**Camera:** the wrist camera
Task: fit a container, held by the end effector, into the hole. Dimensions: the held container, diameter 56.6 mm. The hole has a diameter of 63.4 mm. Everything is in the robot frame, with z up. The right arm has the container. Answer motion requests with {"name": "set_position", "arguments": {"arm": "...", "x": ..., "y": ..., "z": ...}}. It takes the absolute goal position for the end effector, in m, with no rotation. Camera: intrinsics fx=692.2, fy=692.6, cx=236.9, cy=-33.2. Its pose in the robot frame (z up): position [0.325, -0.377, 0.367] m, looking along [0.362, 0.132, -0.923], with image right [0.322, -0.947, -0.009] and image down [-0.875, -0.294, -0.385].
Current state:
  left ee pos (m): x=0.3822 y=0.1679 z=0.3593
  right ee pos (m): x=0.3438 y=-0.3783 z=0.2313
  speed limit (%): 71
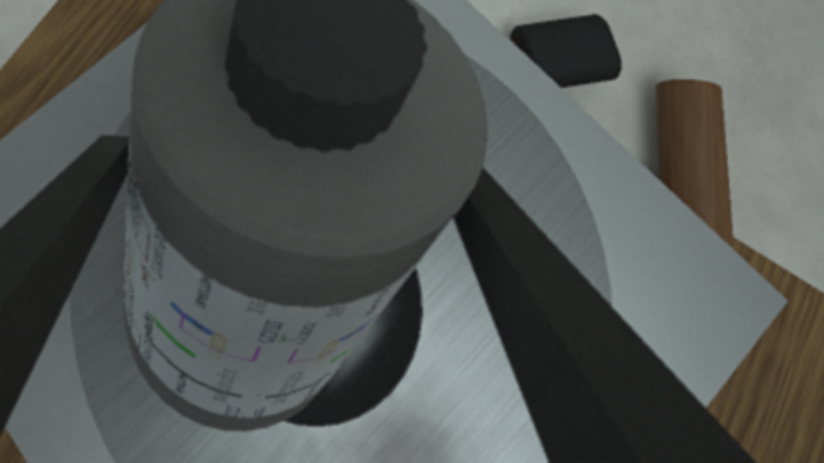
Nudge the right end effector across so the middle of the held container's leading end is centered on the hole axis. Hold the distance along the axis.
{"name": "set_position", "arguments": {"arm": "right", "x": 0.3516, "y": -0.3983, "z": 0.2313}}

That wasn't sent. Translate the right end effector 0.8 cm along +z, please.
{"name": "set_position", "arguments": {"arm": "right", "x": 0.3438, "y": -0.3783, "z": 0.2393}}
